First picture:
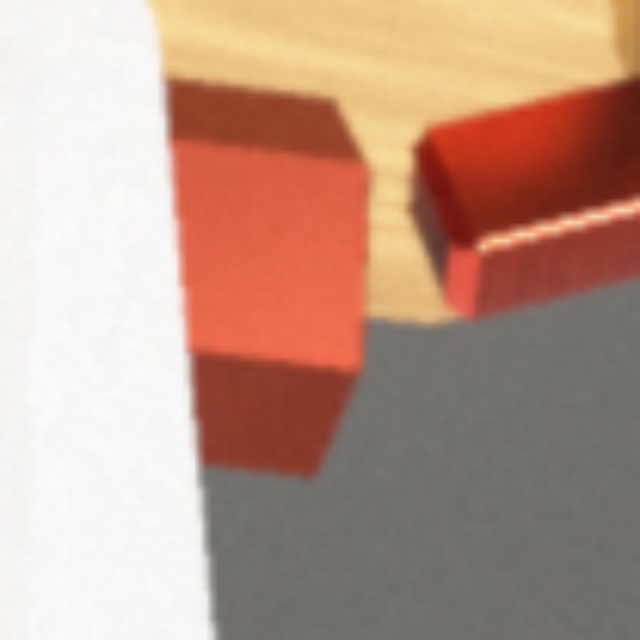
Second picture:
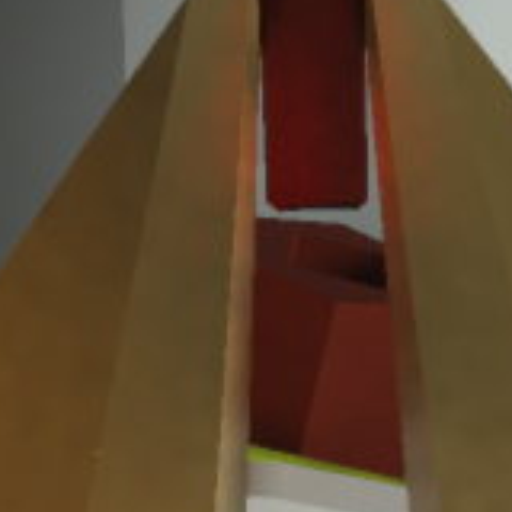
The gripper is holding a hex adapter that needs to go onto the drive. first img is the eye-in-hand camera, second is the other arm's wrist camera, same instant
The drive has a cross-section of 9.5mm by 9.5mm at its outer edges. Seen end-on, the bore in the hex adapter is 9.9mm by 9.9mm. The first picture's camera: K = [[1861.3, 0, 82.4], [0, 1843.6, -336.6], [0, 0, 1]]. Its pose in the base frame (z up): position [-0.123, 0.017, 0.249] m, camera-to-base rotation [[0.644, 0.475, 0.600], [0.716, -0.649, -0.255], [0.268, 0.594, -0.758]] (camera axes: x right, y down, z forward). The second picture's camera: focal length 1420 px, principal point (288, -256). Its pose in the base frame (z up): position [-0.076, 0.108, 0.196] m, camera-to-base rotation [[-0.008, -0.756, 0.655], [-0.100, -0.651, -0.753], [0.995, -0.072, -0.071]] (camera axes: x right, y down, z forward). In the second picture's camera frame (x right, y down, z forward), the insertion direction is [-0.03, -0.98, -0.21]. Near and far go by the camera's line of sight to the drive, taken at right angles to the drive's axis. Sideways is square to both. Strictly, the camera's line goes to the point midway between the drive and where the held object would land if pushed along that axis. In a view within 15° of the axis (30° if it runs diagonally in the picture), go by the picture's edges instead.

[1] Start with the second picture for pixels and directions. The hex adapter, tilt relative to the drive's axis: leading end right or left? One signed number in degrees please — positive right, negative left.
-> 15
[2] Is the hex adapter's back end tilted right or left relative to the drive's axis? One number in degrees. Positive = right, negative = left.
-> -15
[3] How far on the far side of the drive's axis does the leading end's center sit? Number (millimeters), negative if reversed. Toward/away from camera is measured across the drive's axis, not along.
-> 0.0
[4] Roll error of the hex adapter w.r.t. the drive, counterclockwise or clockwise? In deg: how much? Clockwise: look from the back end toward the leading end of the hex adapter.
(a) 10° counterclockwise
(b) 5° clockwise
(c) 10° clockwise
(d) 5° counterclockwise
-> d
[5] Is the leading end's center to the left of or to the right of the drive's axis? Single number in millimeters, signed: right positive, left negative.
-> 1.9
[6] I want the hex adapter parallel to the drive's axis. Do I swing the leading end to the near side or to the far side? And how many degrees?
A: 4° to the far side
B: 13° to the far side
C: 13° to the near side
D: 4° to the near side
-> C
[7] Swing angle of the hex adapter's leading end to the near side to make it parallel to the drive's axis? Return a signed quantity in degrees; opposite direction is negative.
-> 13
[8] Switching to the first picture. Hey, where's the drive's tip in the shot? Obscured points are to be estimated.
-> (428, 227)
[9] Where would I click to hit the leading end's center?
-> (328, 280)
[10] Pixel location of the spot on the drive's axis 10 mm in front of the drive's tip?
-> (279, 264)
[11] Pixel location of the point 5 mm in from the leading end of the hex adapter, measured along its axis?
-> (251, 271)
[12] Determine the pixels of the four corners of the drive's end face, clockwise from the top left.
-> (409, 143), (454, 249), (446, 312), (404, 208)
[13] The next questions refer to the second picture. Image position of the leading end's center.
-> (339, 259)
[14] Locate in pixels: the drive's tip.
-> (317, 190)
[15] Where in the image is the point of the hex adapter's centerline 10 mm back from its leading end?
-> (314, 360)
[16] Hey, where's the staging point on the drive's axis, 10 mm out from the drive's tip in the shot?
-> (320, 284)
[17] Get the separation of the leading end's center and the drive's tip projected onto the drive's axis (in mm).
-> 7.3
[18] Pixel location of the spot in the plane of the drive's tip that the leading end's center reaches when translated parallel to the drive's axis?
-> (337, 190)
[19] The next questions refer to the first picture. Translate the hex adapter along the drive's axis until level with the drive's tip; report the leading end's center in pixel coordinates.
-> (438, 253)
